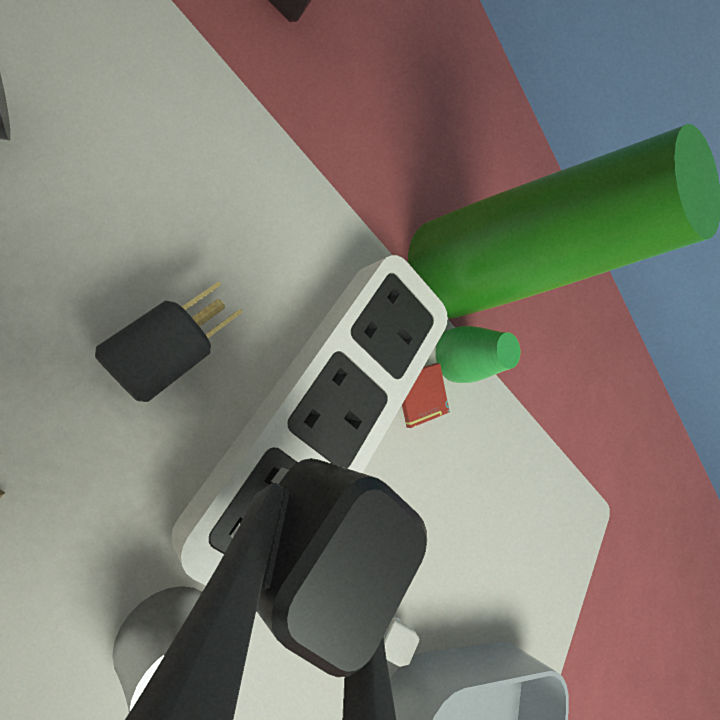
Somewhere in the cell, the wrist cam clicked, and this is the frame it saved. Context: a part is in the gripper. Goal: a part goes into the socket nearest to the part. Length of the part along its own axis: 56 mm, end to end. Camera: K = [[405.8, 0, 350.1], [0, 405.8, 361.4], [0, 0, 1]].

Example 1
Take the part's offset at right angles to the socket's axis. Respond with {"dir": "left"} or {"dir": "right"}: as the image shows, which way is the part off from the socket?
{"dir": "left"}
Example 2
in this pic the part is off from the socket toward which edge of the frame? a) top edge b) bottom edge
a
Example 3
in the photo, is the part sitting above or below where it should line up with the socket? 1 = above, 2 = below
1
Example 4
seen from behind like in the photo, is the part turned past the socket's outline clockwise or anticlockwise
clockwise
